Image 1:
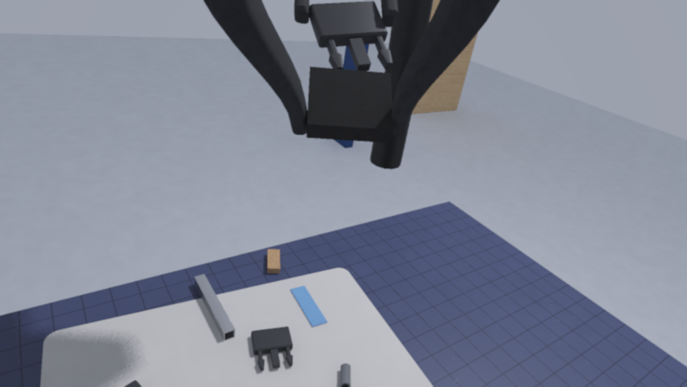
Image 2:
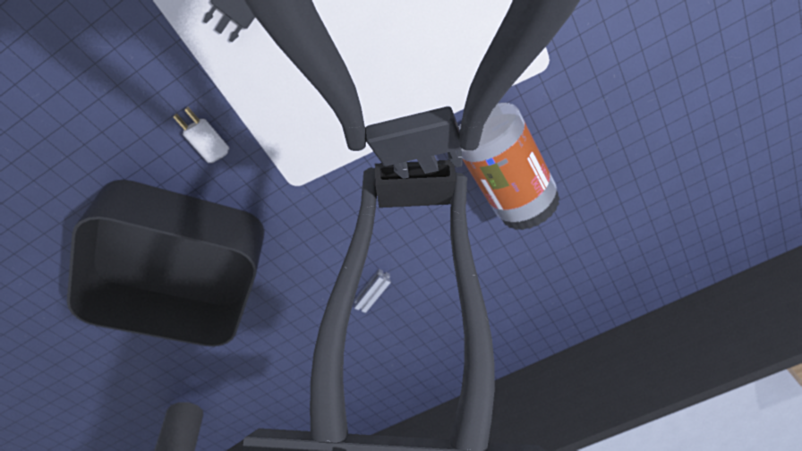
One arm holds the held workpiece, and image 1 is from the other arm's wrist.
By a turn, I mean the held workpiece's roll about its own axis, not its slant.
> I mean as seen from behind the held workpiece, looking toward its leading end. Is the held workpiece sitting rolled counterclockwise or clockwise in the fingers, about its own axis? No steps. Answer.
Counterclockwise

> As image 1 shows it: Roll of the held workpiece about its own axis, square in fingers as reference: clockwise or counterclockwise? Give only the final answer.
Clockwise

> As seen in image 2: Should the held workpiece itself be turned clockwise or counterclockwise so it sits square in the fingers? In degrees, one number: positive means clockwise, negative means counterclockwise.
6

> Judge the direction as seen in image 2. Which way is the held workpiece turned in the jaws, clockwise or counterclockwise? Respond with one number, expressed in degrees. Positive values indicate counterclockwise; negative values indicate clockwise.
6
